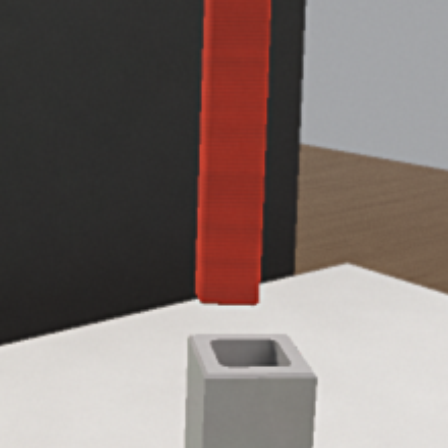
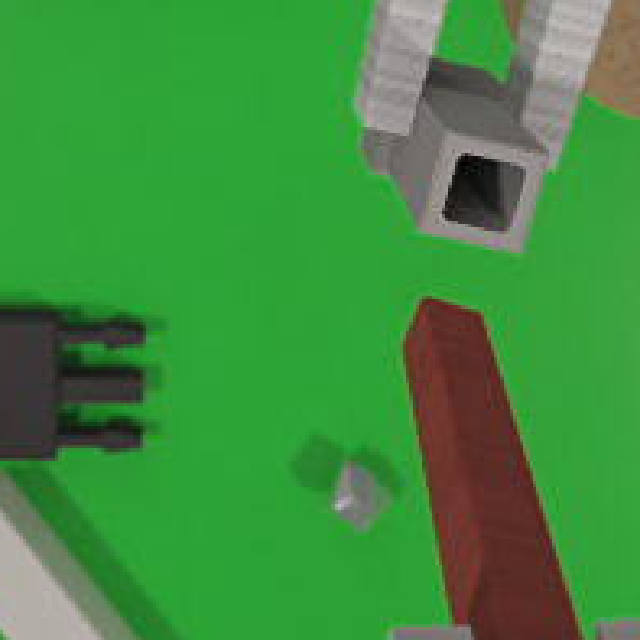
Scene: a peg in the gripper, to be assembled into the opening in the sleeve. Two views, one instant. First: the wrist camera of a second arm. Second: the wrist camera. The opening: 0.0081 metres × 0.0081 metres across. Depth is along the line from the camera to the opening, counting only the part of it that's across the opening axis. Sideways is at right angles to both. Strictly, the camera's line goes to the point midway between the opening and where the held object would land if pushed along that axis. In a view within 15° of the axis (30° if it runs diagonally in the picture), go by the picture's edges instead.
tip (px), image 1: [226, 299]
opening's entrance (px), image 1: [249, 352]
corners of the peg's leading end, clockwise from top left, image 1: [194, 292], [251, 294], [260, 306], [199, 305]
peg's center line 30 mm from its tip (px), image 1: [234, 69]
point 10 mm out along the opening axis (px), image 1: [253, 268]
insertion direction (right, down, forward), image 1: [-0.01, 0.98, 0.21]
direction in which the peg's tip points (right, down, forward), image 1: [-0.02, 1.00, 0.10]
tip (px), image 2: [441, 331]
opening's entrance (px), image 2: [484, 193]
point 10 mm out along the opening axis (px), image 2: [502, 218]
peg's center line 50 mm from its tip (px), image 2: [510, 614]
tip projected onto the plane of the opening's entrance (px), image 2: [440, 329]
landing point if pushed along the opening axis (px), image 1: [226, 303]

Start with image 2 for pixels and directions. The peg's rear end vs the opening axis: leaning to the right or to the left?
left

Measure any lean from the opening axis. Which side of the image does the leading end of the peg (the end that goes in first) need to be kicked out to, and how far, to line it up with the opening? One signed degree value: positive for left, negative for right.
5°

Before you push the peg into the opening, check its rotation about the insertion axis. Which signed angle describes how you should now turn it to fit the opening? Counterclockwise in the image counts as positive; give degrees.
+5°

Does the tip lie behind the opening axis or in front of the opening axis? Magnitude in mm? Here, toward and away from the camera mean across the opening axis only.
behind, 11.8 mm

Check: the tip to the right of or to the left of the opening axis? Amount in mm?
left, 11.8 mm

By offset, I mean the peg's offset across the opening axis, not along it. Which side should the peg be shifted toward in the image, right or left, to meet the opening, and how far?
Right, 11.8 mm

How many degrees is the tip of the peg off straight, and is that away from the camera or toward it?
4°, toward the camera

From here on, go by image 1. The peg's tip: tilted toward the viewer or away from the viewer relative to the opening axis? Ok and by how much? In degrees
toward, 7 degrees

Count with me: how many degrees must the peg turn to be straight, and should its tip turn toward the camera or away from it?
7 degrees, away from the camera.

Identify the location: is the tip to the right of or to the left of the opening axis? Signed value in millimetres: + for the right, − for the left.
-3.0

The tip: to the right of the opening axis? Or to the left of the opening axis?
left
